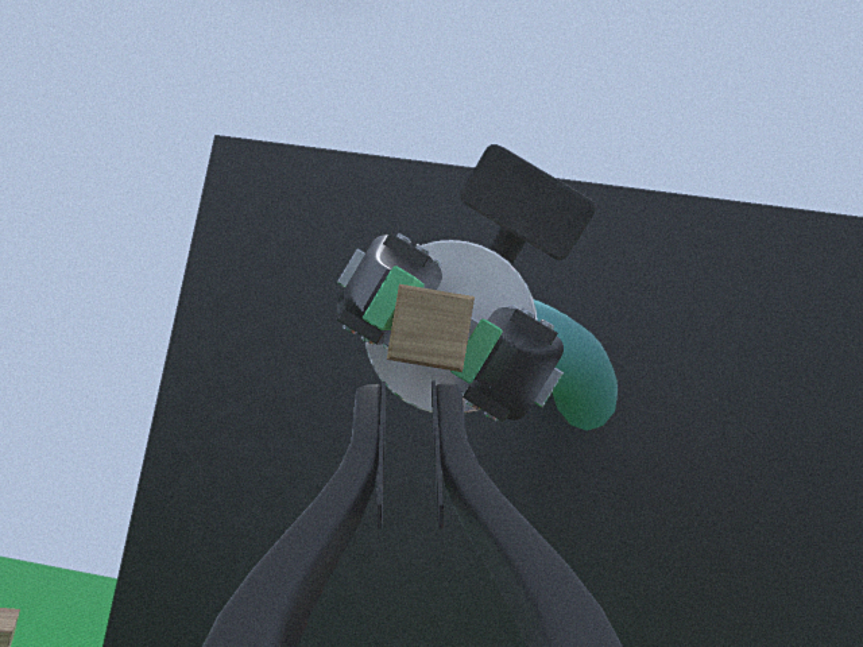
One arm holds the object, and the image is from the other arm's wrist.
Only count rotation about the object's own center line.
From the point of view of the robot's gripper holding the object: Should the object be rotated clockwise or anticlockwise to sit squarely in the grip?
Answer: Anticlockwise
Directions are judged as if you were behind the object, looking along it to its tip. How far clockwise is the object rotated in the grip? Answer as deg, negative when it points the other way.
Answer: 22
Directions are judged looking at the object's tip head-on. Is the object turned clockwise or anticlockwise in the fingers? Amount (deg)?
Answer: Anticlockwise, 22°
